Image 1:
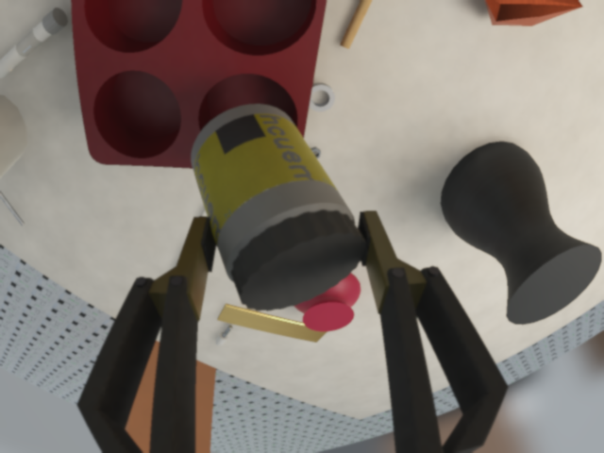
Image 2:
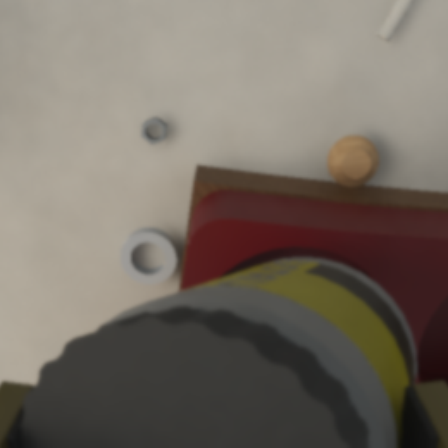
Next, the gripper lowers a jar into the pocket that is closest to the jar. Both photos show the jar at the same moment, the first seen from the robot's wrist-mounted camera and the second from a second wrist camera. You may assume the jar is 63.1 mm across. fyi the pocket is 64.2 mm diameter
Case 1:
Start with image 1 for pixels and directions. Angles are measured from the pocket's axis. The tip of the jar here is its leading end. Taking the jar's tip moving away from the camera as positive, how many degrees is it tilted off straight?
-9.3°
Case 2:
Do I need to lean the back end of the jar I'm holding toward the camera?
Yes.
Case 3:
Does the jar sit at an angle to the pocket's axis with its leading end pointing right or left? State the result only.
left
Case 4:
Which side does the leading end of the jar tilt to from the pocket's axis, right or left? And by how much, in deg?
left, 23.4°
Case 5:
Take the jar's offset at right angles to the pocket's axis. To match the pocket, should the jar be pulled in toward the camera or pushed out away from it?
Pulled in
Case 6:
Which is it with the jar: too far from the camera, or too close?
Too far from the camera, 5.2 mm.
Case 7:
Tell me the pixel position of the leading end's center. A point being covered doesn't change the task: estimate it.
[244, 148]
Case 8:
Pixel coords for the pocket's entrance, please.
[247, 121]
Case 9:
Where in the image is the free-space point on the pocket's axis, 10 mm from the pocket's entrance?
[246, 127]
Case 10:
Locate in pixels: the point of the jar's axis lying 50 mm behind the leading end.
[274, 212]
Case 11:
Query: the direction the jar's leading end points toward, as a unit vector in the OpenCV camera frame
[-0.40, -0.76, 0.51]
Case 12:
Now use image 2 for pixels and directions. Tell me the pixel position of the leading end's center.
[304, 364]
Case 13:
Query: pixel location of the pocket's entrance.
[292, 337]
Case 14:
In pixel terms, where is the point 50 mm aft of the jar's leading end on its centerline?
[247, 422]
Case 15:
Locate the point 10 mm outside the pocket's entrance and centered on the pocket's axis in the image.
[295, 351]
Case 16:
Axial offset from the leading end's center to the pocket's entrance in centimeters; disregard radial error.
2.74 cm
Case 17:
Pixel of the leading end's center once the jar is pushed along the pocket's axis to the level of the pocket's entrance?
[294, 323]
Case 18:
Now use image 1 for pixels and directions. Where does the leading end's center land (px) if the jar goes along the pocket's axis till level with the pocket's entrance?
[247, 128]
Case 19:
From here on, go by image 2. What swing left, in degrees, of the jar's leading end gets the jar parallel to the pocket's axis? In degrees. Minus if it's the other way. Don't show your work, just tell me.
16.5
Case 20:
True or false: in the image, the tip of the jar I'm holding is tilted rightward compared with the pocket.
True
